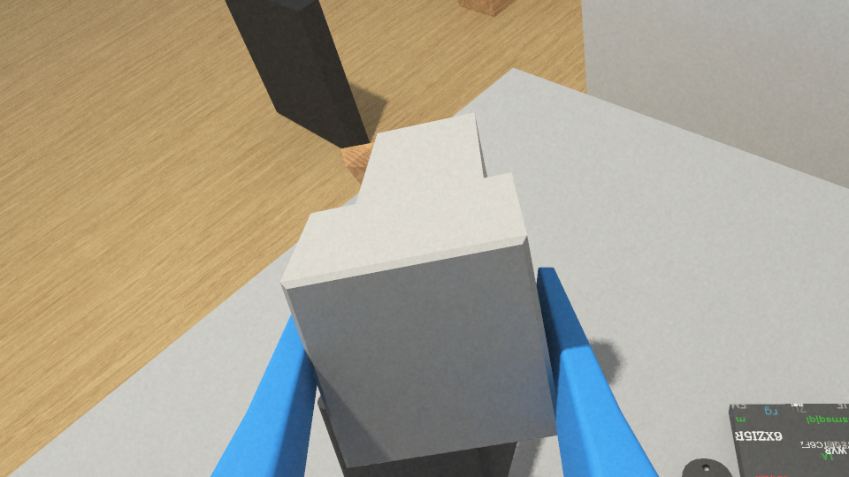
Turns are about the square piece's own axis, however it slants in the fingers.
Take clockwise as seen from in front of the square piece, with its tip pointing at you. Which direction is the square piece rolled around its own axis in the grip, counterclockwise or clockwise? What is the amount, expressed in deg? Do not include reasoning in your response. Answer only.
Clockwise, 12°

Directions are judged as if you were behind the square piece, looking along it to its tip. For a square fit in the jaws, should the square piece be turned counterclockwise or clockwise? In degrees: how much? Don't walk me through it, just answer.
Clockwise, 12°

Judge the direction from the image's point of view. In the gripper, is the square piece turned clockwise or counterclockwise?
Counterclockwise
